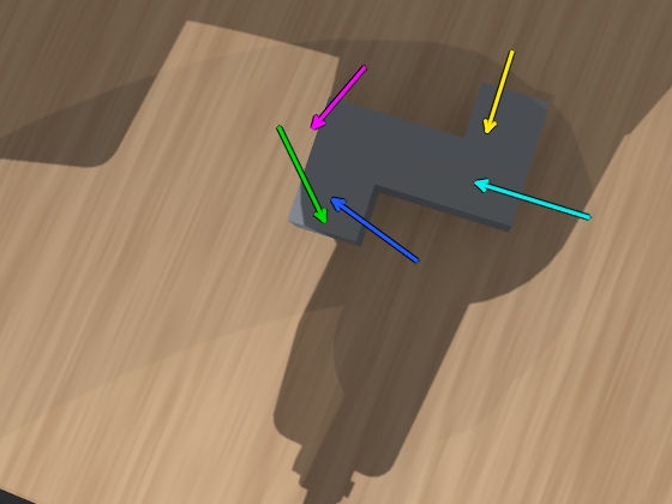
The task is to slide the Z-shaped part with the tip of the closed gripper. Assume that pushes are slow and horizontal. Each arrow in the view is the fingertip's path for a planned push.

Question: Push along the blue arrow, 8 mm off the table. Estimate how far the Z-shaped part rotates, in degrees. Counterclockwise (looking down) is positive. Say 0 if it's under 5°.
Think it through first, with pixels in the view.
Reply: The push goes from (416, 260) to (333, 199).
In the view, it goes mostly left.
The center of mass is at (420, 165).
The push's line passes below the center of mass.
Pushing left, below the center of mass, turns it clockwise.
Answer: -20
